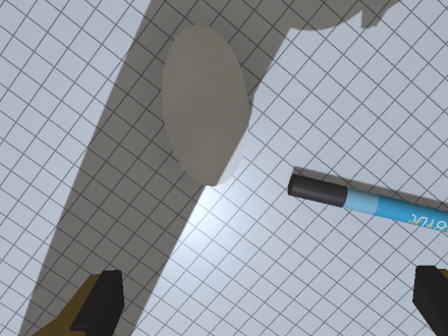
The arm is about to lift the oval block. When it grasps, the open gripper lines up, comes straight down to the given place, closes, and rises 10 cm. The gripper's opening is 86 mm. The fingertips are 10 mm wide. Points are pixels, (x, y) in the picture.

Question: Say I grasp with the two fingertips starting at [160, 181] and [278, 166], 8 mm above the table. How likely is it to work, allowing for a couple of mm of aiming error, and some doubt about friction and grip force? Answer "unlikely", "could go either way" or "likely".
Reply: unlikely
